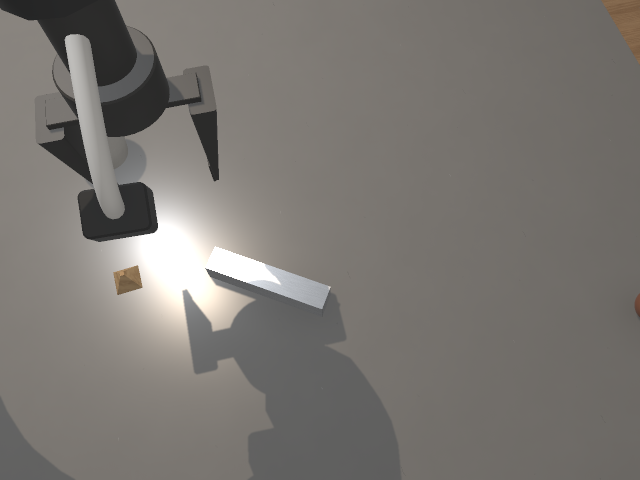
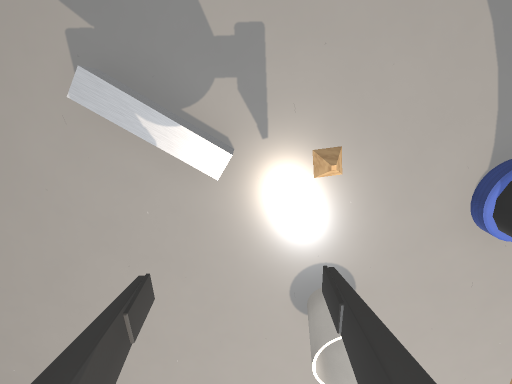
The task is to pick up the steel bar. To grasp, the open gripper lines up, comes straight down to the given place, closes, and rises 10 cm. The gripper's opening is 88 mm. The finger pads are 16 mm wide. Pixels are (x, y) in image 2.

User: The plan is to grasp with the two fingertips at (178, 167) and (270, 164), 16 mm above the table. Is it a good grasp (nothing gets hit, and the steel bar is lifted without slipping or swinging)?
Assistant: No.
